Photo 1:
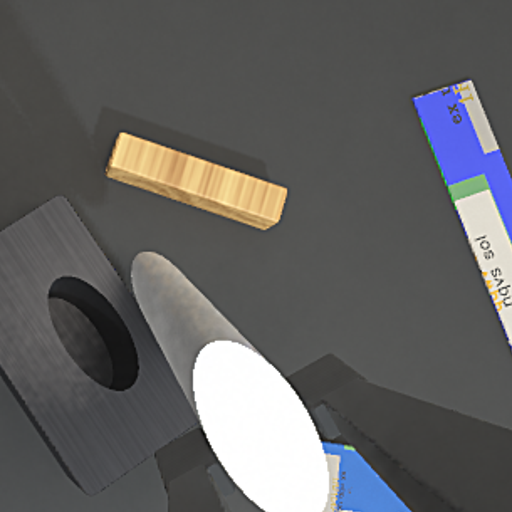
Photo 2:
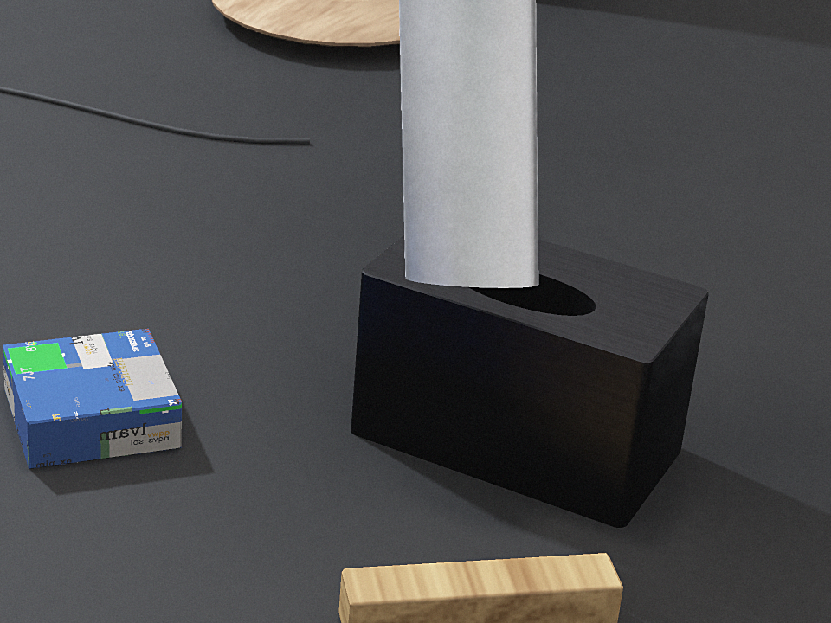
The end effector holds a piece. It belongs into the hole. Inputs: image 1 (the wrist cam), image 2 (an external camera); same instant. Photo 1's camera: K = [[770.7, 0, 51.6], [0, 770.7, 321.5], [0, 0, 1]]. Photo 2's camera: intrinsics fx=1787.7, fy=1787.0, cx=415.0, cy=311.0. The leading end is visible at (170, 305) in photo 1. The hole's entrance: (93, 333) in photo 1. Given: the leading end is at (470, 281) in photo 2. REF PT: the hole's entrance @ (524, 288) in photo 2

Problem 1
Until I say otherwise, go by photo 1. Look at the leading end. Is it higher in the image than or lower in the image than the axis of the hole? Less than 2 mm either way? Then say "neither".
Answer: higher
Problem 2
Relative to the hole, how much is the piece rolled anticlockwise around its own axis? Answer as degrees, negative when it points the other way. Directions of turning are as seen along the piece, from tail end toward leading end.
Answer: -1.6
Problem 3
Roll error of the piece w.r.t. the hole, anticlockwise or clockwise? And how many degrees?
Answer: 1.6° clockwise
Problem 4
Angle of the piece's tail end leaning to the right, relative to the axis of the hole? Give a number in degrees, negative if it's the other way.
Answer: -4.4
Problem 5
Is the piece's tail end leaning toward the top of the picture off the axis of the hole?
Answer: no
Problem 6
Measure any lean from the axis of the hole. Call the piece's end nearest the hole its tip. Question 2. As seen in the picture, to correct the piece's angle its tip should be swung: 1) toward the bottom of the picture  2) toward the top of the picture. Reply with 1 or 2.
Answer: 1
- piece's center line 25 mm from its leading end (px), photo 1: (183, 323)
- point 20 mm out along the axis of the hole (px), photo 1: (101, 327)
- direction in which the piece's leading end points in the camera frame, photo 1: [0.00, -0.23, 0.97]
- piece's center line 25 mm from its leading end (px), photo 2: (469, 192)
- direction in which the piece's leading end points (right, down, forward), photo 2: [0.02, 0.98, 0.18]
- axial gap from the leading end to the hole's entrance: 11.5 mm
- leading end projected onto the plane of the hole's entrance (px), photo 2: (467, 316)
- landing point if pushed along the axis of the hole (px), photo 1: (162, 310)
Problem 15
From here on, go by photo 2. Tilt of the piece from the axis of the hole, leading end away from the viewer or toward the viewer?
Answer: toward
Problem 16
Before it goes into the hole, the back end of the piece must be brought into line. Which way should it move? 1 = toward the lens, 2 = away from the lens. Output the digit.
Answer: 1
